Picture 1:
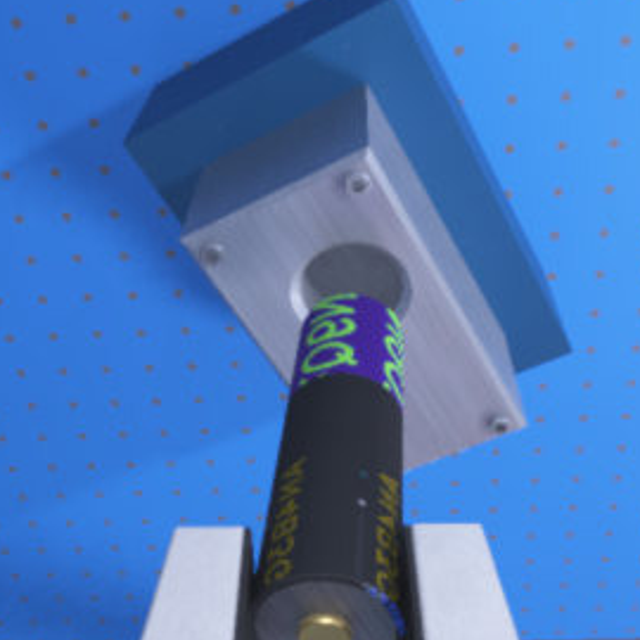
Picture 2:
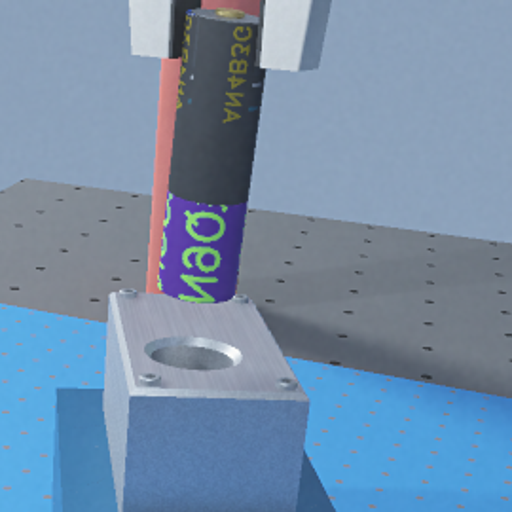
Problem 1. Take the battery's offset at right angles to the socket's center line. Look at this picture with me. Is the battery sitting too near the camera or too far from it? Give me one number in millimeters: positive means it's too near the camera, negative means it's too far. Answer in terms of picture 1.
+1.3 mm
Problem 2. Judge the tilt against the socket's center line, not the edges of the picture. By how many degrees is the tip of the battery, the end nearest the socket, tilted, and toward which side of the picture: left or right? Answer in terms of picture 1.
3° to the right
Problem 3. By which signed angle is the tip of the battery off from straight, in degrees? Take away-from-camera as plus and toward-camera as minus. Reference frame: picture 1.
+2°
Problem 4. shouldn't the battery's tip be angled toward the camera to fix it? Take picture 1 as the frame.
yes
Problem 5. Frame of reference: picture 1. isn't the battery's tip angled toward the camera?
no
